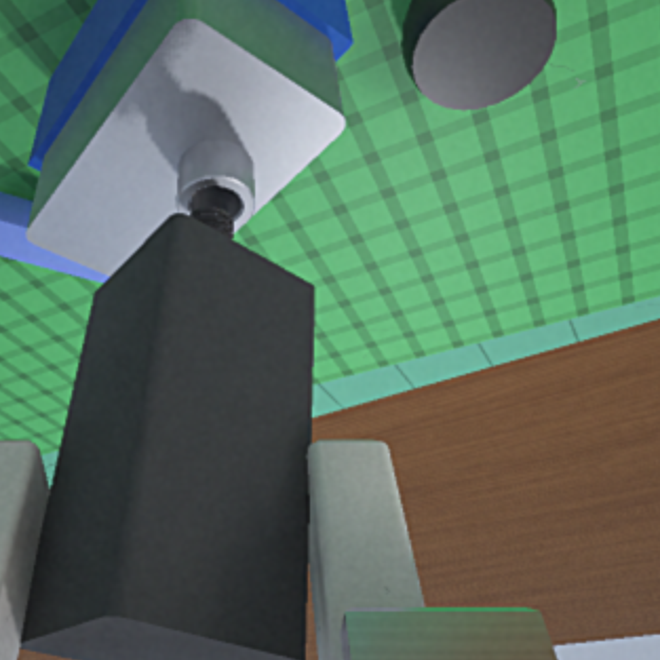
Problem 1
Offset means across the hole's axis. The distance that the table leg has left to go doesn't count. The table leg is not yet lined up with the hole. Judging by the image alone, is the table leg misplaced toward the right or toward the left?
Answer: Toward the left
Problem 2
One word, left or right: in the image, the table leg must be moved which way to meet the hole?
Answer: right
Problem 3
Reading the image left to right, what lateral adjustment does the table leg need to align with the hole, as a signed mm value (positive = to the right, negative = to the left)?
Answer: +1.0 mm
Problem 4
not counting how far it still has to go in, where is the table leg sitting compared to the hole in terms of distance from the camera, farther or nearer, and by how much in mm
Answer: farther, 1.2 mm
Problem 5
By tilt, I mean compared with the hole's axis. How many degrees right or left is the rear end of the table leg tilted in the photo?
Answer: 5° left.
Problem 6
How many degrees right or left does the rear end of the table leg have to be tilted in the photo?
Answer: 5° right.
